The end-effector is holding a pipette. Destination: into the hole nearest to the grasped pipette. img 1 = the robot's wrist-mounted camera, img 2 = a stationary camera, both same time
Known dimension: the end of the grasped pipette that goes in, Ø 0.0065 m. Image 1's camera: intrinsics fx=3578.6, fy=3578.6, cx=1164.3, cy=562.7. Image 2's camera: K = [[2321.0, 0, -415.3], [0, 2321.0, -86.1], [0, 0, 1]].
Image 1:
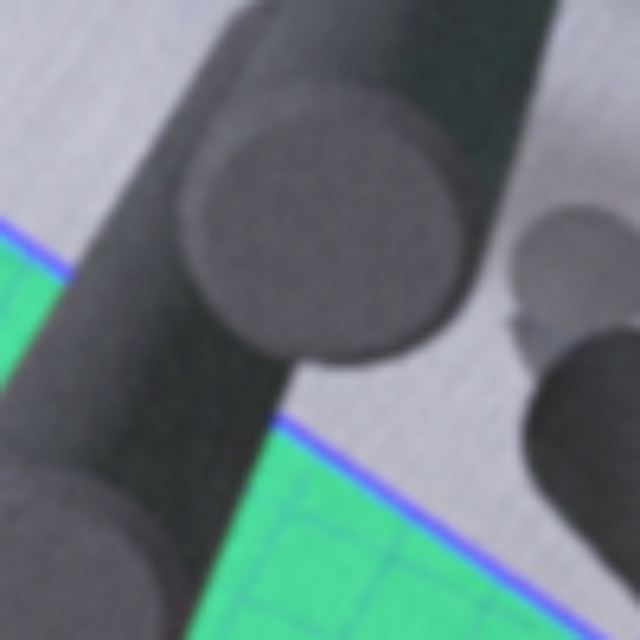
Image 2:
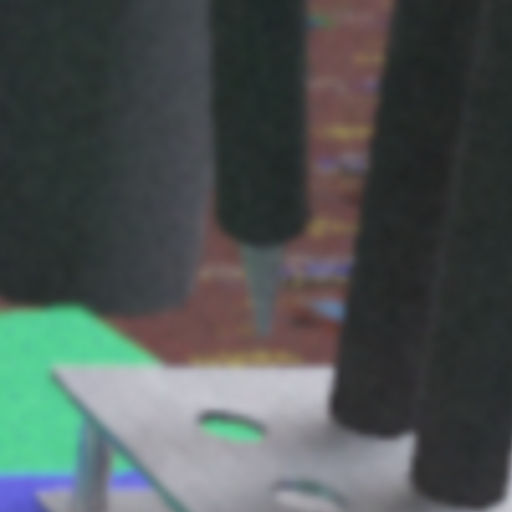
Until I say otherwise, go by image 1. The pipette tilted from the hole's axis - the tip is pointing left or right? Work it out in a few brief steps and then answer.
Tip at (515, 323)
10 mm back along its center line: (571, 378)
If it were straight, that would be at (499, 385)
The difference has a component of 68.4 px right
At about 18.72 px/mm, that's 68.4 / 18.72 = 3.7 mm
Its back end leans asin(3.7 / 10) = 22° that way, so its tip points left
Answer: Left
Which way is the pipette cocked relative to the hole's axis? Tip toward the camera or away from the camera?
Away
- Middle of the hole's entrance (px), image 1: (583, 277)
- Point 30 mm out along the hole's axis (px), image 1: (543, 462)
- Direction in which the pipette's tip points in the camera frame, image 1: [-0.45, -0.35, 0.82]
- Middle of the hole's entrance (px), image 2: (231, 424)
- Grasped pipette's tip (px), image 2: (263, 335)
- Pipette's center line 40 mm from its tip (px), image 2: (259, 73)
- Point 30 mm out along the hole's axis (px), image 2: (266, 199)
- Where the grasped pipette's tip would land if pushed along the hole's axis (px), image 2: (250, 421)
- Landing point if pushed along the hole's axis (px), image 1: (532, 258)
